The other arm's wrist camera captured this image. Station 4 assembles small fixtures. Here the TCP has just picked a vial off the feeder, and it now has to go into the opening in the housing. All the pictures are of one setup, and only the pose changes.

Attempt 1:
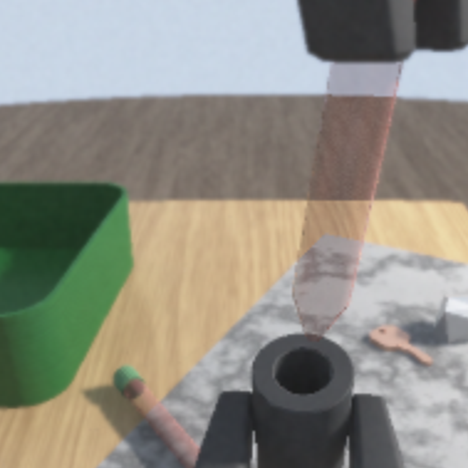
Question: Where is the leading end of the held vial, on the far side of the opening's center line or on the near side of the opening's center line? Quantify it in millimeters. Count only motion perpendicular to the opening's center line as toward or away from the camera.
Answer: near side, 3.0 mm
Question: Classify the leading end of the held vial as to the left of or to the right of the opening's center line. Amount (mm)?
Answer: right, 1.5 mm
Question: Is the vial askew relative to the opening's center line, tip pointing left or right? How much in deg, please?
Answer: left, 7.2°
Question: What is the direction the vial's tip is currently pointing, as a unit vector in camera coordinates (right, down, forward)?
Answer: [-0.14, 0.79, 0.60]
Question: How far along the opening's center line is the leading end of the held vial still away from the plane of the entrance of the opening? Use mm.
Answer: 12.7 mm

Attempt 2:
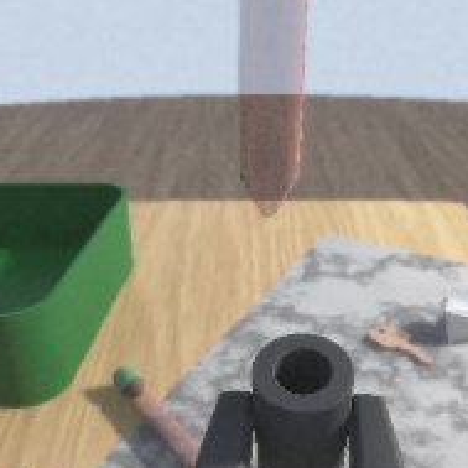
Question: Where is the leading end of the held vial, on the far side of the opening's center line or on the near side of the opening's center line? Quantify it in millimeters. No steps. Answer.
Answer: far side, 12.8 mm
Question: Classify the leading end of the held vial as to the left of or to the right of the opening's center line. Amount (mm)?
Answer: left, 6.2 mm
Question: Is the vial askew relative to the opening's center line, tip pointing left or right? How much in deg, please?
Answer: left, 2.1°
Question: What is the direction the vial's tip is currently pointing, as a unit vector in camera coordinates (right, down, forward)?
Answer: [-0.04, 0.66, 0.75]
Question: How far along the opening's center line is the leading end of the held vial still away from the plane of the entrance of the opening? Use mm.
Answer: 26.9 mm

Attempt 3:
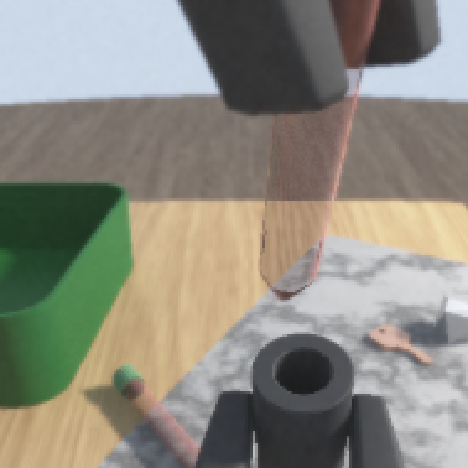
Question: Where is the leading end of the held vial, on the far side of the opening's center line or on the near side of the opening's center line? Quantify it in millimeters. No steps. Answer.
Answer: far side, 2.9 mm
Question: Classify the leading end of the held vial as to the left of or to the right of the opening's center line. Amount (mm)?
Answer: left, 3.6 mm
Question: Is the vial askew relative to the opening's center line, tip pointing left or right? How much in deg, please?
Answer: left, 5.4°
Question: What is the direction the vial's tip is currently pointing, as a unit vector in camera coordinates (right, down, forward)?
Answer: [-0.10, 0.50, 0.86]
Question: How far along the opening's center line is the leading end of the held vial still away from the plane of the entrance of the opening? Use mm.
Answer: 16.8 mm

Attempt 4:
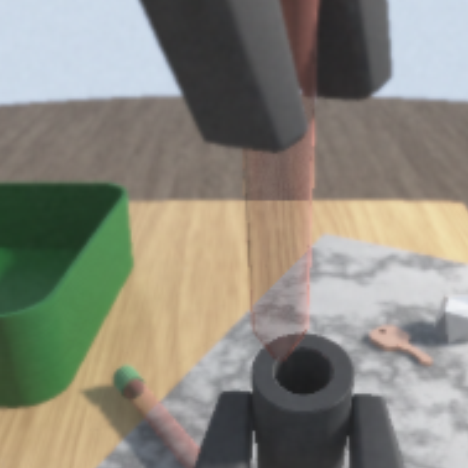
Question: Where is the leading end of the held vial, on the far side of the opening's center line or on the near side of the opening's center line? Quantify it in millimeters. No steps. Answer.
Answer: near side, 2.1 mm
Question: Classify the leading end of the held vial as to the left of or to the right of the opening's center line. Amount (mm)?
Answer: left, 4.2 mm
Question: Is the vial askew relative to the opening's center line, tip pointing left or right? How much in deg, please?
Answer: 0.0°
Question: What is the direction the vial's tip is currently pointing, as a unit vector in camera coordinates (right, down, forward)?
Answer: [0.00, 0.68, 0.73]
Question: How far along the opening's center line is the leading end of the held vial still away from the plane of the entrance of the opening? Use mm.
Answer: 6.3 mm

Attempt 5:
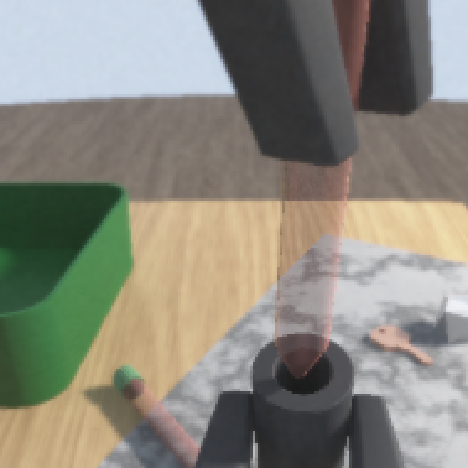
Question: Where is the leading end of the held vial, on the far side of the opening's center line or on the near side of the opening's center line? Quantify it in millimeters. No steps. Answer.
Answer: near side, 1.5 mm
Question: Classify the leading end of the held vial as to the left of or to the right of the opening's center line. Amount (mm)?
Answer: left, 0.9 mm
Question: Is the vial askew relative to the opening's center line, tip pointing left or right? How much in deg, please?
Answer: left, 2.8°
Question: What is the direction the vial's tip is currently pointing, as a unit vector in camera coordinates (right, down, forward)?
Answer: [-0.06, 0.74, 0.68]
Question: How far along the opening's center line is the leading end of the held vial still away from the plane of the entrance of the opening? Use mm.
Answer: 0.8 mm
